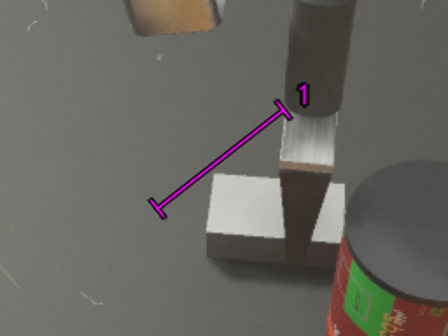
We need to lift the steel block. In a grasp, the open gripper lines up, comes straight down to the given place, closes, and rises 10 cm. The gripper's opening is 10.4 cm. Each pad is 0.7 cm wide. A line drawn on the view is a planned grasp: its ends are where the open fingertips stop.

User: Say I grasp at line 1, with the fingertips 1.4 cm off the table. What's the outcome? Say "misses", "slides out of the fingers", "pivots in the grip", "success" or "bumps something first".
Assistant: misses
